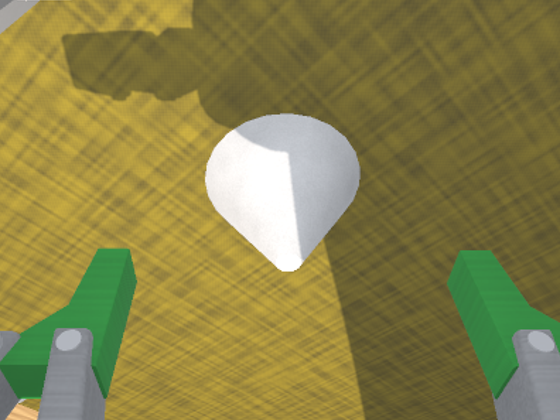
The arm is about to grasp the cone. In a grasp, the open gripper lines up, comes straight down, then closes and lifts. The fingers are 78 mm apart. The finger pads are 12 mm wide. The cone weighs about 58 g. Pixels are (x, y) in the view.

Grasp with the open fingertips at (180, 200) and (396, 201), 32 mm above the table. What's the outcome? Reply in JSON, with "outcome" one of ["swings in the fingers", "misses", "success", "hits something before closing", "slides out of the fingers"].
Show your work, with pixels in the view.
Way in: clear.
The fingers overlap it by 7 mm from their tips.
They meet a corner or a slope.
That's too steep for friction to hold.
Answer: {"outcome": "slides out of the fingers"}
